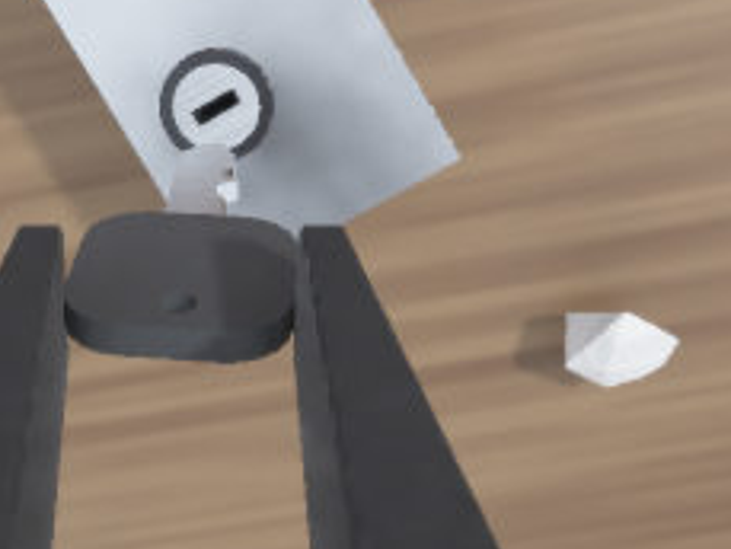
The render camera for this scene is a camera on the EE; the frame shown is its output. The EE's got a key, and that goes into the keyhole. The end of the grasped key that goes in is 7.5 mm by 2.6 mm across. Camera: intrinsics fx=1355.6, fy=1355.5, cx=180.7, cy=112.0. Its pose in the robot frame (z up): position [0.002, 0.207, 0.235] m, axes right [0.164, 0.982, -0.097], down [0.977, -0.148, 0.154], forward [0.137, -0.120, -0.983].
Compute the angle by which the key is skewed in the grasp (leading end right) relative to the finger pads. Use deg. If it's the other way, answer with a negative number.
7

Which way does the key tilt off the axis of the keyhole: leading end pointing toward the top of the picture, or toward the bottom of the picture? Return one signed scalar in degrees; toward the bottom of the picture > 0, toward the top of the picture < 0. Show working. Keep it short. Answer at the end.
Leading end at (214, 152)
30 mm back along its center line: (185, 278)
If it were straight, that would be at (192, 207)
The difference has a component of 73.9 px toward the bottom of the picture
At about 9.53 px/mm, that's 73.9 / 9.53 = 7.8 mm
Its tail end leans asin(7.8 / 30) = 15° that way, so its leading end points toward the top of the picture
Answer: -15

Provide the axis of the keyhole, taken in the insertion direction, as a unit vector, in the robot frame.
[0.00, 0.00, -1.00]

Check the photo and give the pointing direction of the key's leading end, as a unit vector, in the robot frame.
[-0.25, 0.07, -0.97]

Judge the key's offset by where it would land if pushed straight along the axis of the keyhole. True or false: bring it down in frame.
True

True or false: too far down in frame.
False

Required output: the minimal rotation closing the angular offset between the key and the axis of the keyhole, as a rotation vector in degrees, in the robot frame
[-4, -15, 0]

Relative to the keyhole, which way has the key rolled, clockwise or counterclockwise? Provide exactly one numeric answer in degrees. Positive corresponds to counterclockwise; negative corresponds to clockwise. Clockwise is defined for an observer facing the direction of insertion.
-33

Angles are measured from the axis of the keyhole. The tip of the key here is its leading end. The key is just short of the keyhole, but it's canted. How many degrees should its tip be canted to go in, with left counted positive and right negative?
+2°

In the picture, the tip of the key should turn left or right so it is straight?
left

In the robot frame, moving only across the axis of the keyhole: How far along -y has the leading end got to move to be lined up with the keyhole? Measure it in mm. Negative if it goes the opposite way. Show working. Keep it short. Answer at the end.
Move right ≈ -2.9 mm, along [0.16, 0.99, 0.00]
Move toward the bottom of the picture ≈ 1.0 mm, along [0.99, -0.16, 0.00]
y: -2.9 × 0.99 + 1.0 × -0.16 = -3.0 mm
Answer: 3.0

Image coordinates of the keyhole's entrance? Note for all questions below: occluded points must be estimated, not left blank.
(216, 107)

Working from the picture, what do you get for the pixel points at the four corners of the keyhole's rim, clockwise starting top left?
(190, 112), (232, 87), (241, 102), (199, 127)

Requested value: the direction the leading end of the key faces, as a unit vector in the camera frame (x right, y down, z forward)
[0.12, -0.40, 0.91]

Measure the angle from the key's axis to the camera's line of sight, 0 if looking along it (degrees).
26

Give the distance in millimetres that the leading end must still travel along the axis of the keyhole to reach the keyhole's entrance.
Hard to tell from nearly end-on: probably 36 to 58 mm. A side view would settle it.

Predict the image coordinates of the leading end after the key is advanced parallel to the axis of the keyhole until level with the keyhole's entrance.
(234, 100)

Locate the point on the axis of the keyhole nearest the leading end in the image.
(190, 160)
